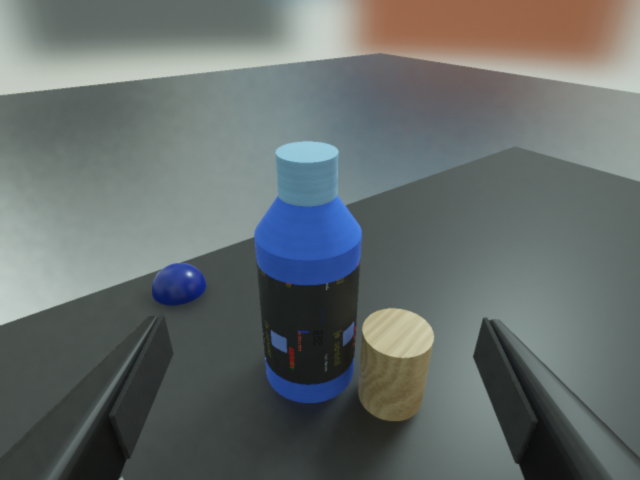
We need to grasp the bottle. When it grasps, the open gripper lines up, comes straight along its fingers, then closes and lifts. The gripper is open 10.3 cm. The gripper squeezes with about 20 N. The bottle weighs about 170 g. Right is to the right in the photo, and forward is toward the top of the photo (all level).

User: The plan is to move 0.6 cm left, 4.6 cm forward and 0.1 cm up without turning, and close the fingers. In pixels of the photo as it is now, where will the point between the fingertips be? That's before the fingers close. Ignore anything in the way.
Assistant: [308, 259]

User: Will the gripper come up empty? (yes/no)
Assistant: yes

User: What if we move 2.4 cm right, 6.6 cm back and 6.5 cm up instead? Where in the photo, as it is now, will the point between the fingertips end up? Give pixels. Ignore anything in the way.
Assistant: [524, 318]

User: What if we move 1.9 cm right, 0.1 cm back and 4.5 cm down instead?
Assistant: [371, 425]

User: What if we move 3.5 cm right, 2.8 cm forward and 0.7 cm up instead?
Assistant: [413, 270]

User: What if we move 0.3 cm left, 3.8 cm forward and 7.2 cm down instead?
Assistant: [316, 389]
